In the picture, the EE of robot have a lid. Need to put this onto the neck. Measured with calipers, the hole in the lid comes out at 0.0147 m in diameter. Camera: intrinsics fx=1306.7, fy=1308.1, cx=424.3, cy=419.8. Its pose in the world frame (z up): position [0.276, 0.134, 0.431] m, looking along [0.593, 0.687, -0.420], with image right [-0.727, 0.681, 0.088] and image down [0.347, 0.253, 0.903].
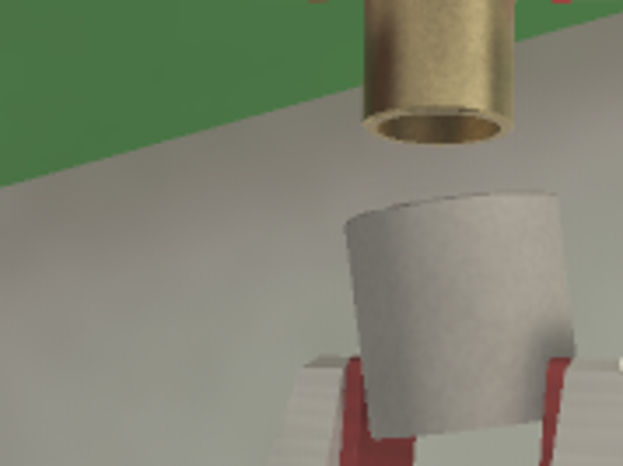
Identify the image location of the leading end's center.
(450, 210)
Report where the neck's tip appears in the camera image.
(438, 129)
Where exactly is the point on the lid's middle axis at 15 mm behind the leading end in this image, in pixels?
(471, 381)
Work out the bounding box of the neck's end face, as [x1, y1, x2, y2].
[362, 109, 514, 146]
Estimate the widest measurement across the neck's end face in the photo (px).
151 px
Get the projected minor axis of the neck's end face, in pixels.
37 px
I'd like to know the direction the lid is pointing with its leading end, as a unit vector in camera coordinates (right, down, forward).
[-0.12, -0.99, -0.03]
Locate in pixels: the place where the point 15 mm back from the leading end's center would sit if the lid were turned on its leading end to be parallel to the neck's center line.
(449, 382)
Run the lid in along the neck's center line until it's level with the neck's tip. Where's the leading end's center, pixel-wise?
(451, 105)
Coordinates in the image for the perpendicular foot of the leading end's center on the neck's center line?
(437, 226)
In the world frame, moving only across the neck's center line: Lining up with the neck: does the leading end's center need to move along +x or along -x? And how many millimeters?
+x, 6 mm
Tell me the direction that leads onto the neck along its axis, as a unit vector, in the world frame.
[-0.34, -0.23, -0.91]
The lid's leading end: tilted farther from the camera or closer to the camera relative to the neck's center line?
closer
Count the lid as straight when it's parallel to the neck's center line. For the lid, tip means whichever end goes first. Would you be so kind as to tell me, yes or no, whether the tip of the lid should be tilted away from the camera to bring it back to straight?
Yes
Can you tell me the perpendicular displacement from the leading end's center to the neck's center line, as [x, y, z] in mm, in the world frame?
[5.7, 5.1, -3.4]
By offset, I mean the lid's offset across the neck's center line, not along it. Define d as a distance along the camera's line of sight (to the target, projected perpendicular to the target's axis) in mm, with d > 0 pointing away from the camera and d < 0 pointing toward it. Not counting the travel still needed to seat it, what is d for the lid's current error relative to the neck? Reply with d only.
-8
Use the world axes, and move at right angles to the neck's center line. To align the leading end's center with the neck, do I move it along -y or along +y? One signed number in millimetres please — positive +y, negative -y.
+5
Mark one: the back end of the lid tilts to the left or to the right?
right
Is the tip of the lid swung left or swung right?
It's swung left.
